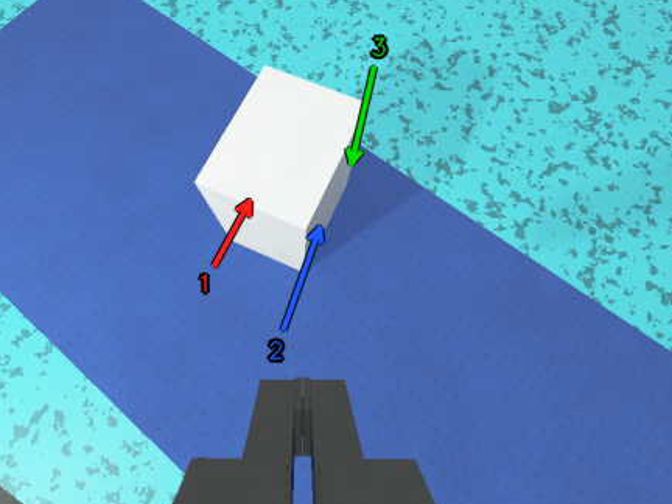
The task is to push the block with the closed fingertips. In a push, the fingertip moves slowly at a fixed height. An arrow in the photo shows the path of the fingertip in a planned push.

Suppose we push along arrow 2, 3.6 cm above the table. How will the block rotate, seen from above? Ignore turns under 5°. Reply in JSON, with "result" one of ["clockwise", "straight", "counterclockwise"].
{"result": "counterclockwise"}
